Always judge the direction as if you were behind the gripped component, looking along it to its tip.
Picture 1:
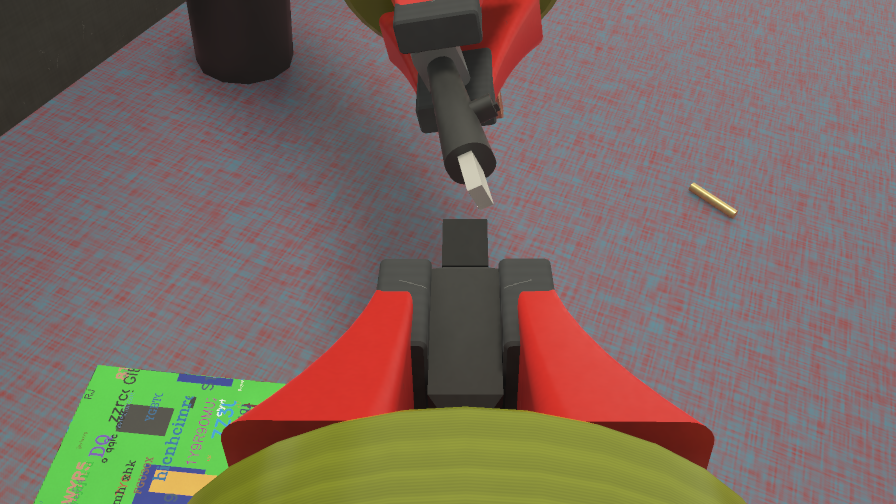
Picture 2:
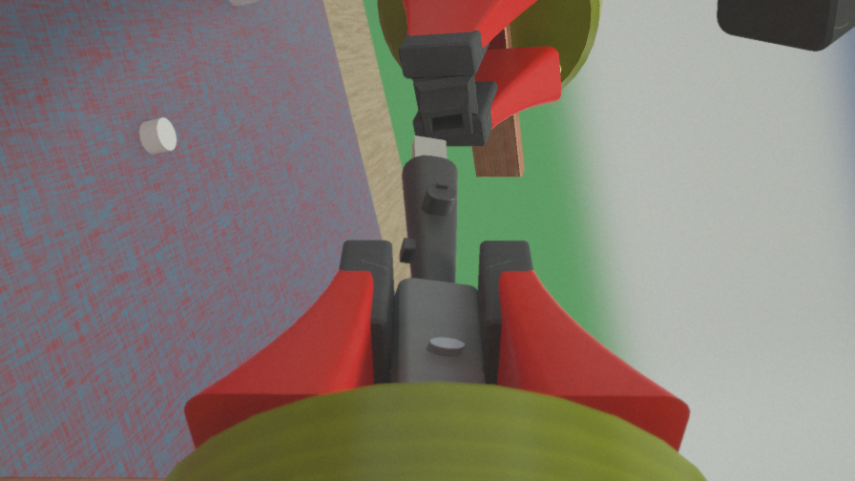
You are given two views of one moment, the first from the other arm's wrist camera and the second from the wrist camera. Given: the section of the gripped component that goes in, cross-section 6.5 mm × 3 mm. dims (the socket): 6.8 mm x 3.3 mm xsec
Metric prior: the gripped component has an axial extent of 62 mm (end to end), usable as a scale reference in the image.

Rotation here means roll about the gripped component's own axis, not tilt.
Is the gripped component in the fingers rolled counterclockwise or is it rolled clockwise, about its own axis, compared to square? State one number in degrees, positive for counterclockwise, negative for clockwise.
-13
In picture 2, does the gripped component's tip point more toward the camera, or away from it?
away
